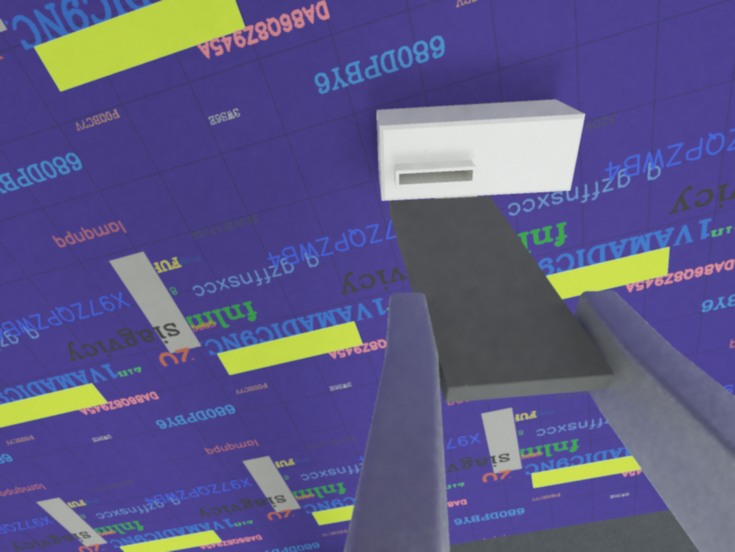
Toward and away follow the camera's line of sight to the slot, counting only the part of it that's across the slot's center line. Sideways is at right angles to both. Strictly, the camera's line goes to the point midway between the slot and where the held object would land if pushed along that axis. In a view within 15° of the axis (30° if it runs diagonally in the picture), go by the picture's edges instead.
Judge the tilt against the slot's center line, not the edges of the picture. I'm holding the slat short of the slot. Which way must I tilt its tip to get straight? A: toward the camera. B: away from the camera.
B
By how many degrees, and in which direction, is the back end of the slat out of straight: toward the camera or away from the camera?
7°, away from the camera
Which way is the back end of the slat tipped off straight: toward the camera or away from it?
The back end is tipped away from the camera.
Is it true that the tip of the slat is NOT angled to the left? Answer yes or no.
no
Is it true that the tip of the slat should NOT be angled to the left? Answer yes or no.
yes
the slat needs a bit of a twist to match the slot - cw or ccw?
ccw
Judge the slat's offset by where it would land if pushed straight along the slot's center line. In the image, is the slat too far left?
Yes
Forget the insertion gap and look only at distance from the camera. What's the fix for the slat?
Move it away from the camera.
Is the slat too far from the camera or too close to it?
Too close to the camera, by 14.8 mm.
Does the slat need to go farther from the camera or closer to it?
Farther from the camera, by 14.8 mm.
